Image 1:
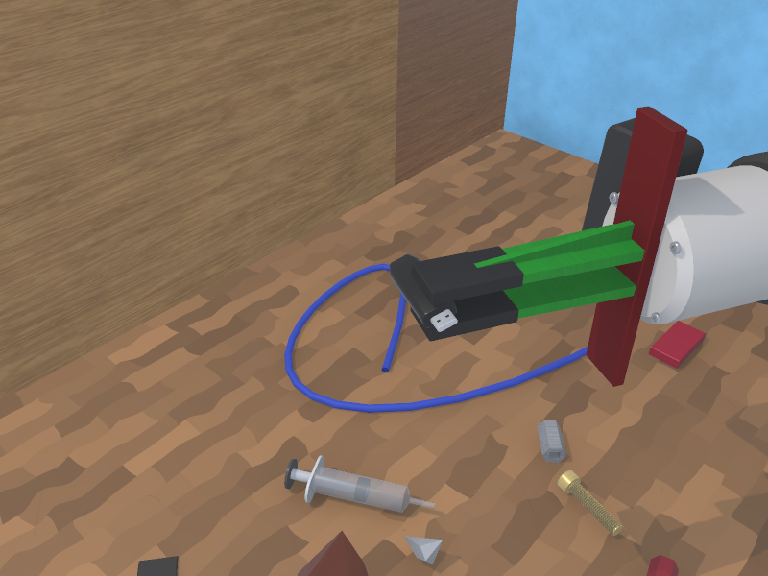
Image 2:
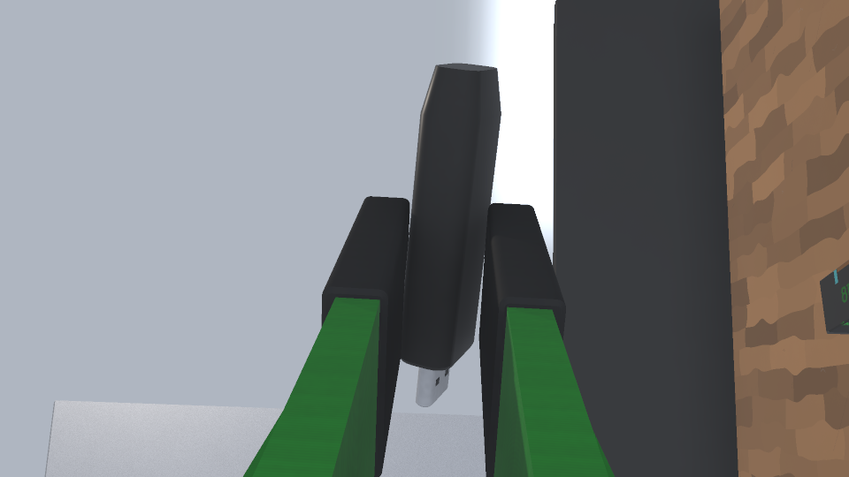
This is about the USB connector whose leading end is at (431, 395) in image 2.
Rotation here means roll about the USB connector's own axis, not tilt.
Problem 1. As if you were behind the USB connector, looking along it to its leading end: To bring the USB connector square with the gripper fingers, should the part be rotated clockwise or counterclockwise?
counterclockwise
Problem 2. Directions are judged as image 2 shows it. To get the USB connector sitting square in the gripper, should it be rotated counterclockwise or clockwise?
counterclockwise
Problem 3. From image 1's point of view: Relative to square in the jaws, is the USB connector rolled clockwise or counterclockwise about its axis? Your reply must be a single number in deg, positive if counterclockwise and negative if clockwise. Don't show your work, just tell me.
+20
